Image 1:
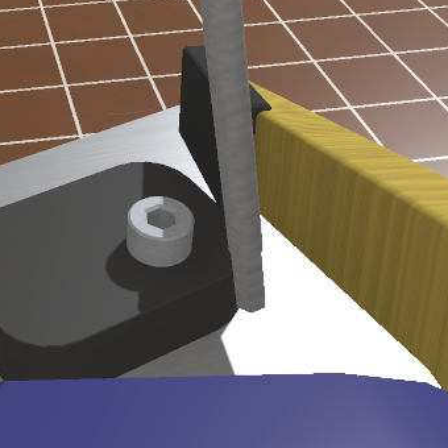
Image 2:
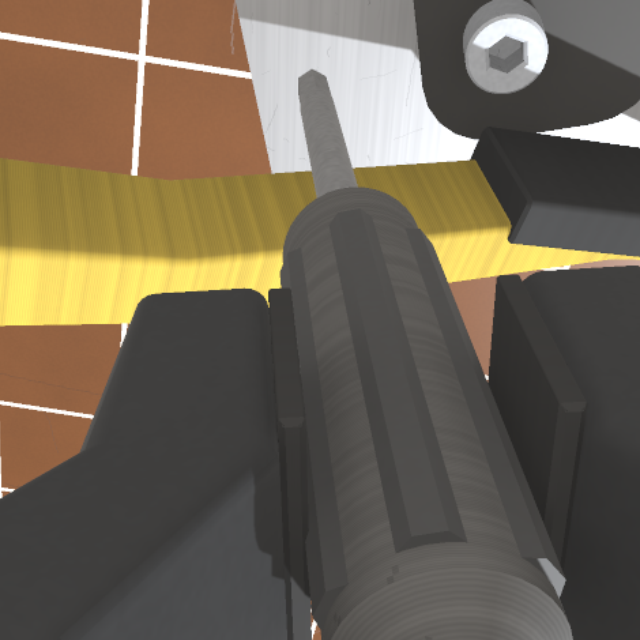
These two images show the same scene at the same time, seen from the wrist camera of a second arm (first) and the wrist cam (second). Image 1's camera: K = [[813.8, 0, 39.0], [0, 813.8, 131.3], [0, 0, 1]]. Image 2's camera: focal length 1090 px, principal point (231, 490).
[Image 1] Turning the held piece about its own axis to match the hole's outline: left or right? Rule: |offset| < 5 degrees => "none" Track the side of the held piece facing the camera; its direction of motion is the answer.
right

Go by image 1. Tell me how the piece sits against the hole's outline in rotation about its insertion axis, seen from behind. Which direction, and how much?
Clockwise, 8.6 degrees

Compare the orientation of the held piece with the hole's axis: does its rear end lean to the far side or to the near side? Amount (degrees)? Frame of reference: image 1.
0.2 degrees to the far side

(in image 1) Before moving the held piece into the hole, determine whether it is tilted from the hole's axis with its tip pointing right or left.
right

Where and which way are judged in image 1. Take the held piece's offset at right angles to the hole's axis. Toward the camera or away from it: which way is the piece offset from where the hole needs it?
Toward

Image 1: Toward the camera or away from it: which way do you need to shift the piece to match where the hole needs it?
Away
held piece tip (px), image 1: (251, 302)
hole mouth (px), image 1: (161, 216)
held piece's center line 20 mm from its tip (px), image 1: (239, 187)
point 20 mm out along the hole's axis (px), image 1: (168, 116)
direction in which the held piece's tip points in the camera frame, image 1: [0.21, 0.82, 0.53]
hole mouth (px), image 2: (506, 56)
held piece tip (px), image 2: (312, 84)
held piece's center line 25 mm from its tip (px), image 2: (325, 143)
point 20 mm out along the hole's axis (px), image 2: (520, 124)
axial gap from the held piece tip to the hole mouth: 6 mm
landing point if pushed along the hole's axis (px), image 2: (313, 66)
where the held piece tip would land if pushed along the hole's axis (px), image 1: (246, 331)
